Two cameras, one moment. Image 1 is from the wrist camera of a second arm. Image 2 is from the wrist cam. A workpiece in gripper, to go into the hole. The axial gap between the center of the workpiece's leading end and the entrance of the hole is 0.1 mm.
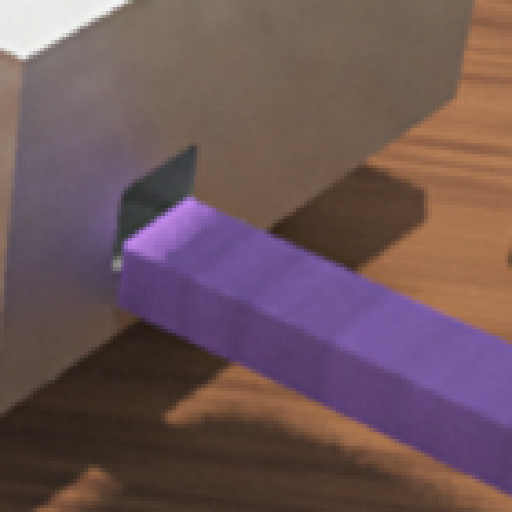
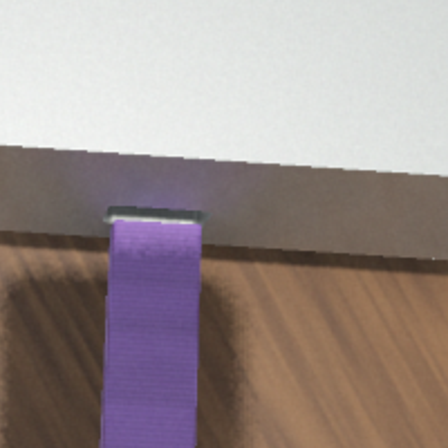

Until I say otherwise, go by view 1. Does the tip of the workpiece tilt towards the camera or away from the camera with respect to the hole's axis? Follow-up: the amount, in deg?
0°
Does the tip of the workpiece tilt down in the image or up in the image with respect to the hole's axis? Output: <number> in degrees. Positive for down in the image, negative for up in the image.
0
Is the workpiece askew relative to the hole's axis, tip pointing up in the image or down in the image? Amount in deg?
0°
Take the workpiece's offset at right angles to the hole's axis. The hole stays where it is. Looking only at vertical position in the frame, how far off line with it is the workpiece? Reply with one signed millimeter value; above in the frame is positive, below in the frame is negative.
-3.6 mm
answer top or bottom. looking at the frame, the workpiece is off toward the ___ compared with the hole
bottom
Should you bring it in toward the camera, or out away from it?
In toward the camera
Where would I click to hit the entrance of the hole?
(155,206)
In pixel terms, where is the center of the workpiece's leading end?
(154,252)
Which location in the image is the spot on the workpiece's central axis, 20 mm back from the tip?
(351,344)
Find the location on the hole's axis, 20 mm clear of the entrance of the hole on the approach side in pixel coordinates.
(354,297)
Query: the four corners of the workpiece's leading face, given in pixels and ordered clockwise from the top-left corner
(123,244), (192,195), (184,260), (116,309)
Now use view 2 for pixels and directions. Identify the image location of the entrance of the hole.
(156,217)
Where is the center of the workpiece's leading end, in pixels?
(154,229)
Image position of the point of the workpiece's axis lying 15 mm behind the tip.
(150,356)
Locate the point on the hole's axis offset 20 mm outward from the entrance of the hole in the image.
(149,394)
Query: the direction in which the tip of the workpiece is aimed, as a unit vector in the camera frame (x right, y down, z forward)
[0.06, -0.98, 0.20]
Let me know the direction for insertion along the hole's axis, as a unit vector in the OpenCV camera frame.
[0.06, -0.98, 0.20]
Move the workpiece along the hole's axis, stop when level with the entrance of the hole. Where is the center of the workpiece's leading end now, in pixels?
(154,227)
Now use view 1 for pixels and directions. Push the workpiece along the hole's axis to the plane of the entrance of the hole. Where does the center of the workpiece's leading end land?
(153,251)
